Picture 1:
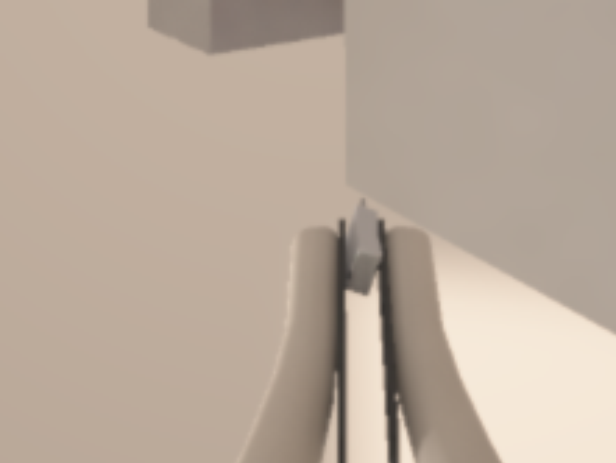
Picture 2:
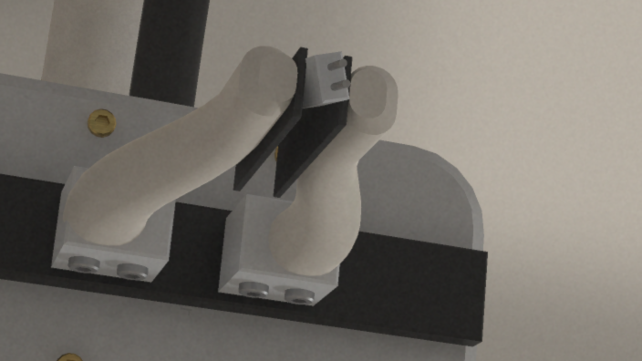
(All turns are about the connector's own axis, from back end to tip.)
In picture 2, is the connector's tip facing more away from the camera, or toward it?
toward
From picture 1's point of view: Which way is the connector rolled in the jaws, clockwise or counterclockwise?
clockwise
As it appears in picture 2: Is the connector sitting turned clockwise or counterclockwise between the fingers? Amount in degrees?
18.4° counterclockwise
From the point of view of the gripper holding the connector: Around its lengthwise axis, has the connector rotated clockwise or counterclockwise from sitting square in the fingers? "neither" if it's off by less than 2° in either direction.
clockwise
